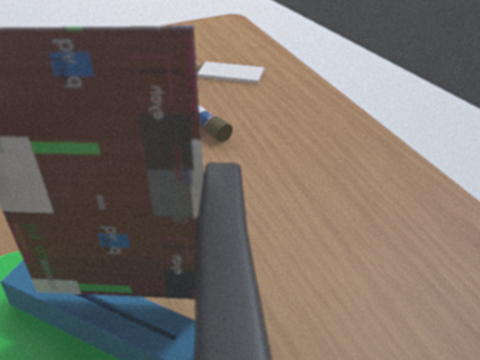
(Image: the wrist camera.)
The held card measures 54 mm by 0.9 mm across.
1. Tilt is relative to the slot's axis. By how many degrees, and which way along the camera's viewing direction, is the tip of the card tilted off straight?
2° away from the camera

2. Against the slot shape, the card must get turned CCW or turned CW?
CW

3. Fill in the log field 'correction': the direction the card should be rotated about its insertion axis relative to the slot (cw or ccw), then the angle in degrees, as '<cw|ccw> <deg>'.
cw 22

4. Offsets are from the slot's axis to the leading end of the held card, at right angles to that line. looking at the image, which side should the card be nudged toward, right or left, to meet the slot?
left
